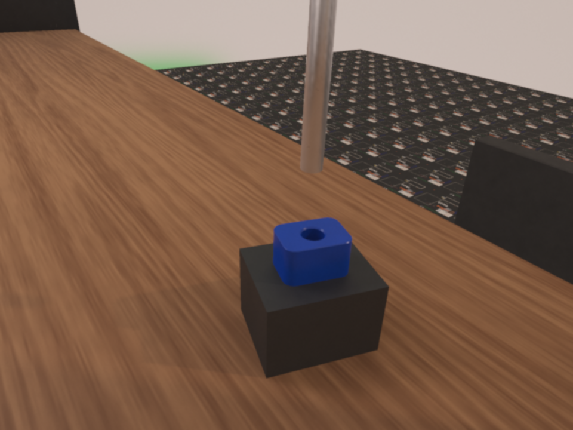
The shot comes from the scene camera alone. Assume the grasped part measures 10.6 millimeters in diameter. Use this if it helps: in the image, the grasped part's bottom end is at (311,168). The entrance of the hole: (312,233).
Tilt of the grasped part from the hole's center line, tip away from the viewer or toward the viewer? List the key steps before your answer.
If it were straight, the grasped part would be seen about 66° from end-on
It's seen about 63° from end-on
Its tail end leans 66 - 63 = 3° toward the viewer, so its tip points away from the viewer
So: Away
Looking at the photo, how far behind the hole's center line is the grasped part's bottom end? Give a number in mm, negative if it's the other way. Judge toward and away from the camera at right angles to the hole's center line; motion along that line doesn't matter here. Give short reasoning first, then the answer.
Tip at (311,168), hole at (312,233)
Gap along the axis ≈ 40.6 mm
Pushed straight in, it lands at (306,241)
Its miss has a component of 7.9 px toward the viewer
Scale that way ≈ 1.04 px/mm
Offset = 7.9 / 1.04 = 7.6 mm
So: -7.6
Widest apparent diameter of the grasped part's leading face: 23 px
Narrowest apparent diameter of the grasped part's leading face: 10 px
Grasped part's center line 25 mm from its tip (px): (315,116)
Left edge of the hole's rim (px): (301,232)
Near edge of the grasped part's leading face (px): (310,173)
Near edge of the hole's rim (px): (312,240)
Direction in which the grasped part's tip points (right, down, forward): [-0.04, 0.84, 0.55]
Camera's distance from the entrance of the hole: 23.5 cm
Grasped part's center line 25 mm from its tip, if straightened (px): (314,115)
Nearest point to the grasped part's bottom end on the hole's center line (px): (317,162)
